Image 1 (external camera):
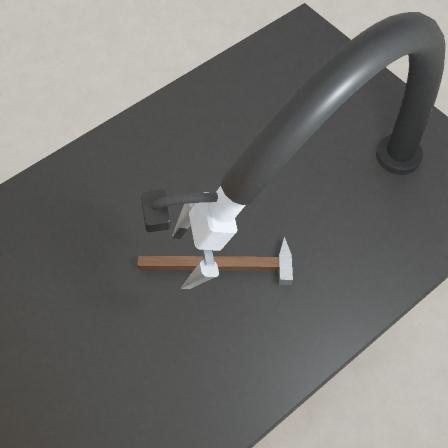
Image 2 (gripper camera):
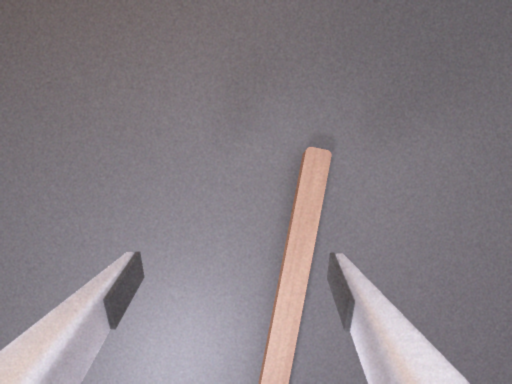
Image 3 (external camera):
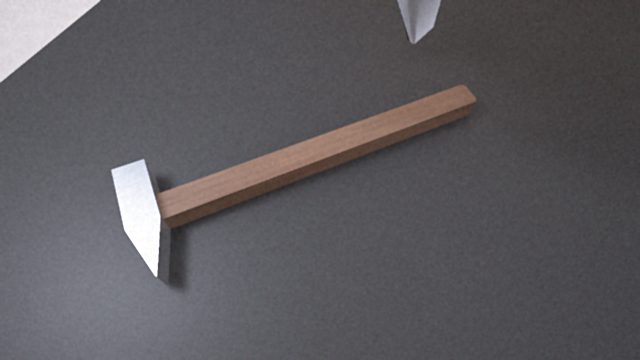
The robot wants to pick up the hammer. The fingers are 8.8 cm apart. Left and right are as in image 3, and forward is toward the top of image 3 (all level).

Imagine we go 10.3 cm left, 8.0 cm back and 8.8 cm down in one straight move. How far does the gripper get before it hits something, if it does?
All the way
